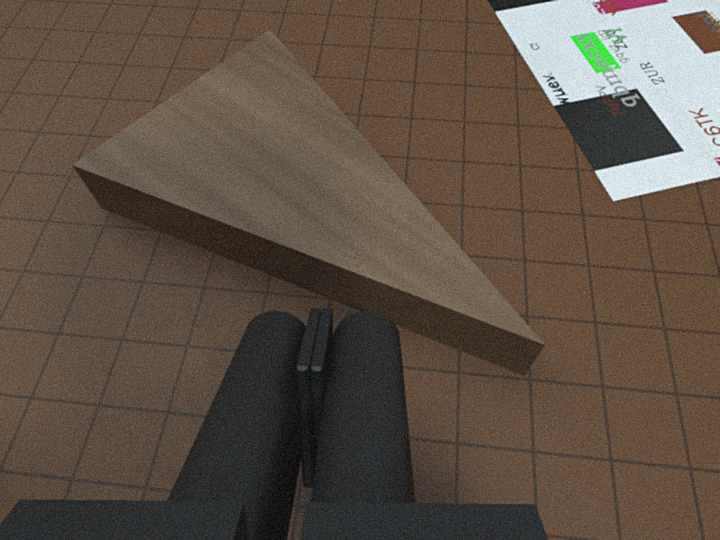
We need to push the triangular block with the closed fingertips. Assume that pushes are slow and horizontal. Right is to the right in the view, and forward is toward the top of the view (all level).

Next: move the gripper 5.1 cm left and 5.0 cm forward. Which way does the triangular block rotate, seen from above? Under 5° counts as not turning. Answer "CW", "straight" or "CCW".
CW

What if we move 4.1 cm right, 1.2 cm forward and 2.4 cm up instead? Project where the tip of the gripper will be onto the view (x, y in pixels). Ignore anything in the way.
(551, 243)

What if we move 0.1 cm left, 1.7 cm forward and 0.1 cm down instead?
(322, 290)

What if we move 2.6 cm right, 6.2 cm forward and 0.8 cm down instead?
(428, 155)
